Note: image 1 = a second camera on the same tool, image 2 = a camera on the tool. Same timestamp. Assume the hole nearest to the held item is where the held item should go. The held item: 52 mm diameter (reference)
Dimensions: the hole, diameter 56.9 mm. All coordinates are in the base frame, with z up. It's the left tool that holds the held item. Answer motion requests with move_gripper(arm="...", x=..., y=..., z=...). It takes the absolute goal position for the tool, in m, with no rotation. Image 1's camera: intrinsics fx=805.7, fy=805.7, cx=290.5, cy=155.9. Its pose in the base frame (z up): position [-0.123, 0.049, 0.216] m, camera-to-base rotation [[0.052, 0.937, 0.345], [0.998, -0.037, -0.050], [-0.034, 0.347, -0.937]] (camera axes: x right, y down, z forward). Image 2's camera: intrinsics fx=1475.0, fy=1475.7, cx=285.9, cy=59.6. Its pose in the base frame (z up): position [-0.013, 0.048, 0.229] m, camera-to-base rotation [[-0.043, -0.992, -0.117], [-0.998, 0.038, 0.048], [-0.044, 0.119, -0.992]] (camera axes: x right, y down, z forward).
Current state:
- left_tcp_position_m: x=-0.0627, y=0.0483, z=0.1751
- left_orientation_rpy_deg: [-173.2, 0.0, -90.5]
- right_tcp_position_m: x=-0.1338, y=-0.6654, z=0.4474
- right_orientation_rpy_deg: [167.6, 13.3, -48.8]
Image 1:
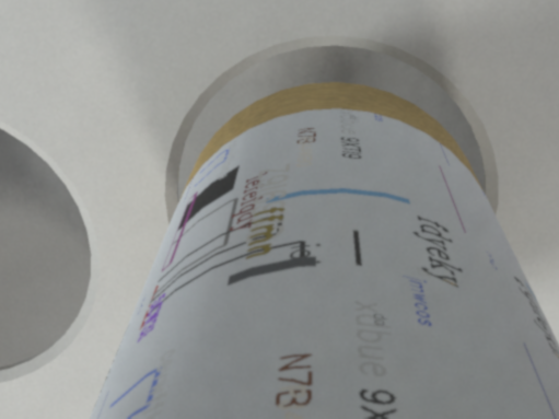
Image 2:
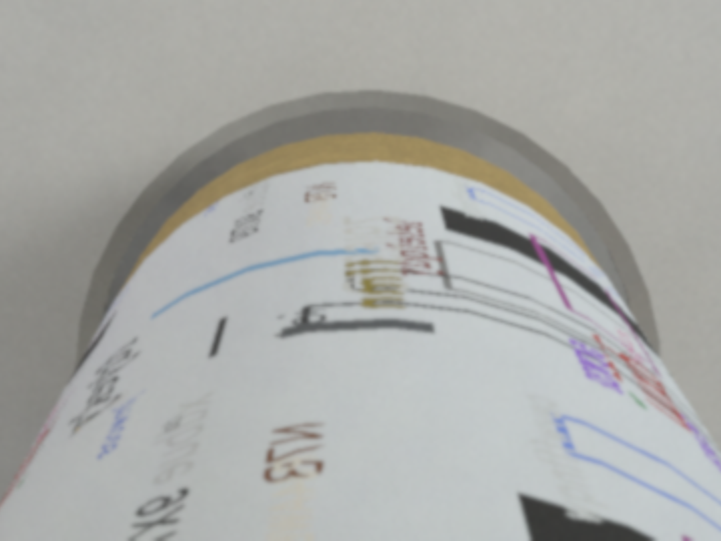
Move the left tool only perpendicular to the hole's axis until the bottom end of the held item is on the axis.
move_gripper(arm="left", x=-0.0642, y=0.0483, z=0.1751)
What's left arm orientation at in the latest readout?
[-173.2, 0.0, -90.5]
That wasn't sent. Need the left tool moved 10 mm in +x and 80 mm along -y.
move_gripper(arm="left", x=-0.0527, y=-0.0317, z=0.1751)
